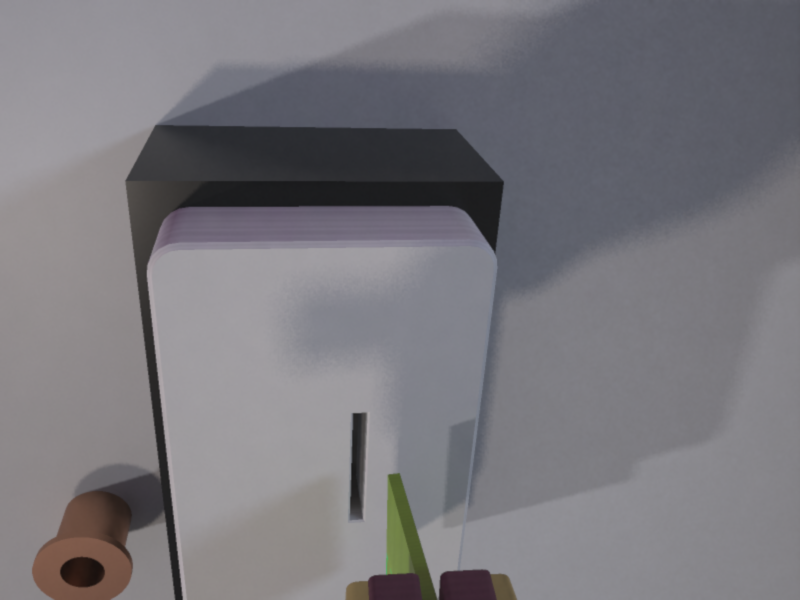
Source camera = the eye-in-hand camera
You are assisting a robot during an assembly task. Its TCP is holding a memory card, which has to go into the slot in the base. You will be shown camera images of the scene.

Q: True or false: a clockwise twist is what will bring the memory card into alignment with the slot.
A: True

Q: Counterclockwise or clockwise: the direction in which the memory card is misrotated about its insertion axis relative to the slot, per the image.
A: counterclockwise

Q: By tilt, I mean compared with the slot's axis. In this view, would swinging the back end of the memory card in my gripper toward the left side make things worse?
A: No

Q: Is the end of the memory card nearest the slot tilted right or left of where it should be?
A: left

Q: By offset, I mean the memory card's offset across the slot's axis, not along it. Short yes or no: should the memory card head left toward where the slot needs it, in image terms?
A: Yes

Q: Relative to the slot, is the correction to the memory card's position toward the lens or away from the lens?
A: Toward the lens

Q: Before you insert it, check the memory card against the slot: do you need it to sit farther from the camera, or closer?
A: Closer

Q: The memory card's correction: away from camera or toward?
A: Toward the camera.
